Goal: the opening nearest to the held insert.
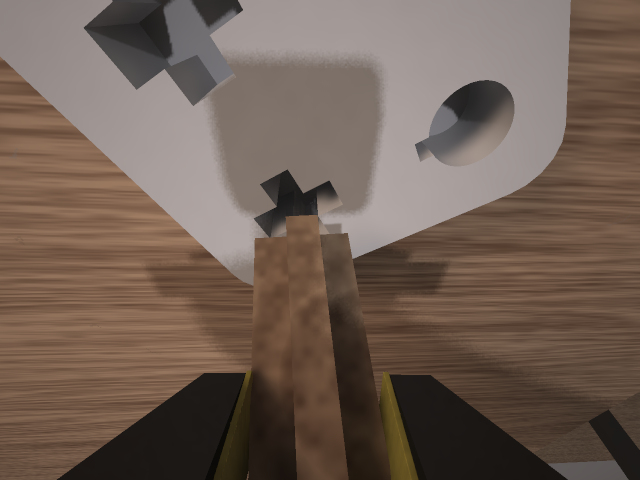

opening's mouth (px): [297, 211]
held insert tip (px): [302, 243]
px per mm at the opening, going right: 4.1
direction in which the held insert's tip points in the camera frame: [-0.10, -0.85, 0.53]
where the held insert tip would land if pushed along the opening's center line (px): [302, 217]
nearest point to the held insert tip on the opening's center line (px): [297, 236]
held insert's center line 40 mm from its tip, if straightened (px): [302, 459]
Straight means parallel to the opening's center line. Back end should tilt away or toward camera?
toward
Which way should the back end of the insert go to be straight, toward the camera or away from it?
Toward the camera, by 18.1°.
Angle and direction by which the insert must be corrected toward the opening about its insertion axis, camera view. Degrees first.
29.1° counterclockwise
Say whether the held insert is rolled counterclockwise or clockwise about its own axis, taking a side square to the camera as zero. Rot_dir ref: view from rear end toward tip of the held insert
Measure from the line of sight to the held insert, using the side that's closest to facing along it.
clockwise
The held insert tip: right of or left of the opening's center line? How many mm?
right, 1.1 mm
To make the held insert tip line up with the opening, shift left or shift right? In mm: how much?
left, 1.1 mm
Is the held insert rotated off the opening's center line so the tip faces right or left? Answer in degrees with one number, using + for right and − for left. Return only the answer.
-3.9
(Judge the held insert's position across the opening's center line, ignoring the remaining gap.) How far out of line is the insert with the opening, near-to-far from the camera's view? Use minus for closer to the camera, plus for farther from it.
+1.8 mm
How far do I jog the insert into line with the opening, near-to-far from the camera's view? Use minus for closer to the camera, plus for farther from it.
-1.8 mm
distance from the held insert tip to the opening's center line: 2.1 mm
